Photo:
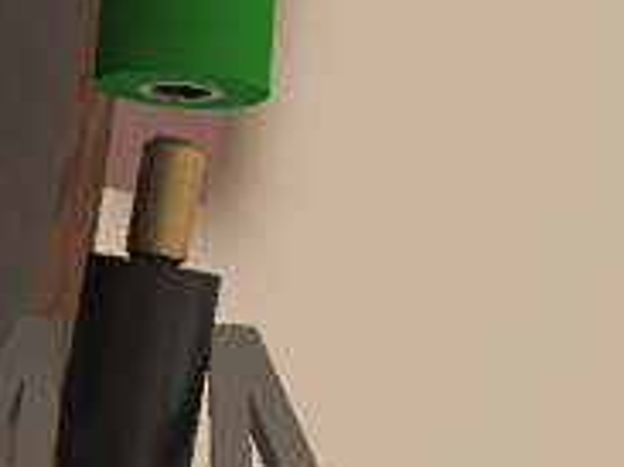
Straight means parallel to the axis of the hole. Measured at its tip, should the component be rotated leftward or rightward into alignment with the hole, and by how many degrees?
Leftward, 5°

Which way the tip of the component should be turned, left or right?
It should be turned to the left.

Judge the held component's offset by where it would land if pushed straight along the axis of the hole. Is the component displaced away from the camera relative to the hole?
No

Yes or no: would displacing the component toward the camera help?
No
